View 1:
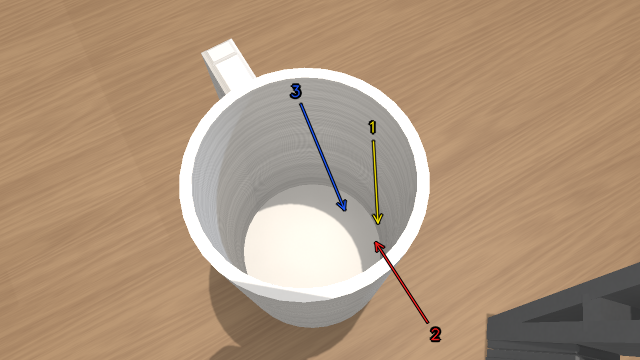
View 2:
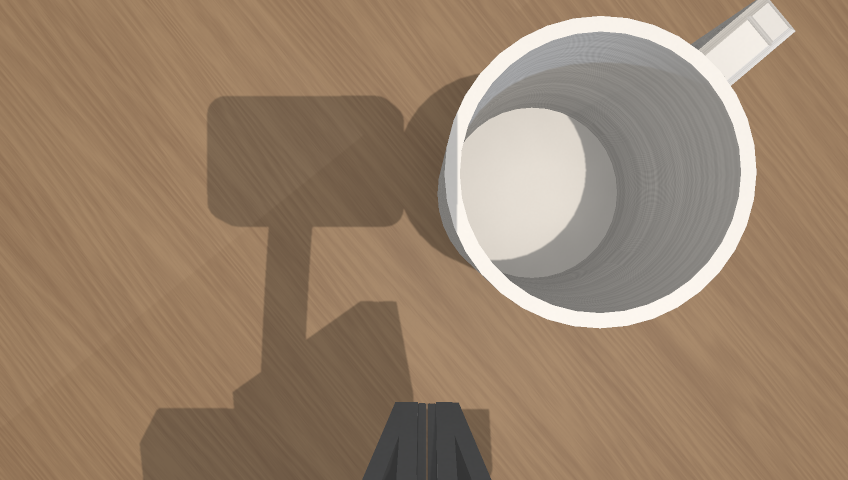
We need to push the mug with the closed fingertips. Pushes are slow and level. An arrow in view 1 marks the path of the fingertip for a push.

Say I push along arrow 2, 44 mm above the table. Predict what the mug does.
It slides, and turns counterclockwise by about 10° (seen from above).
